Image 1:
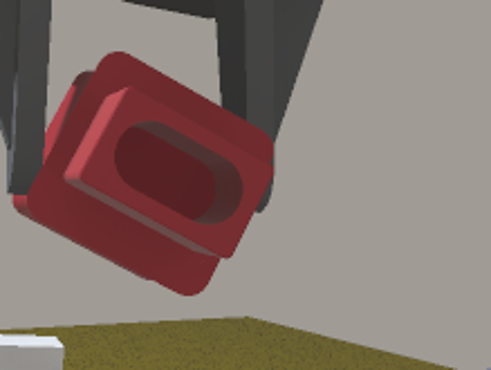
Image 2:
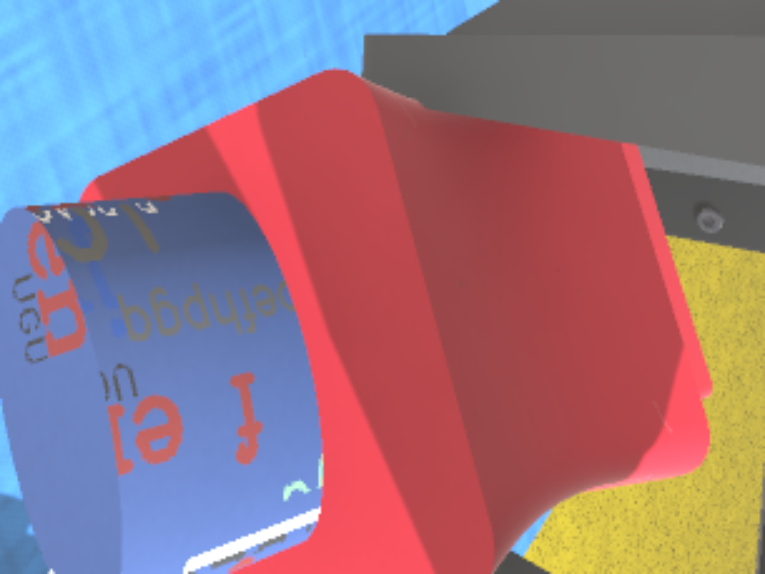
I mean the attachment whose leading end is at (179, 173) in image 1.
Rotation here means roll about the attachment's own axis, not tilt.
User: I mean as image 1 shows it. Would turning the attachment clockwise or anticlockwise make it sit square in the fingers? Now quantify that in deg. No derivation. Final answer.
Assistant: 23.8° anticlockwise
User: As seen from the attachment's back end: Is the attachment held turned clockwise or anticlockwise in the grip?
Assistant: anticlockwise
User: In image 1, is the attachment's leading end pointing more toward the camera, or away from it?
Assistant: toward
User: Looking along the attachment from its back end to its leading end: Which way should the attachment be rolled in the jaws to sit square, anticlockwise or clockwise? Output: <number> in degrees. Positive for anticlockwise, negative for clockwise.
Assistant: -23.8
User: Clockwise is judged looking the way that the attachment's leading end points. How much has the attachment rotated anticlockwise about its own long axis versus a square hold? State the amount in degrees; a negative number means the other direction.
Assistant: 23.8
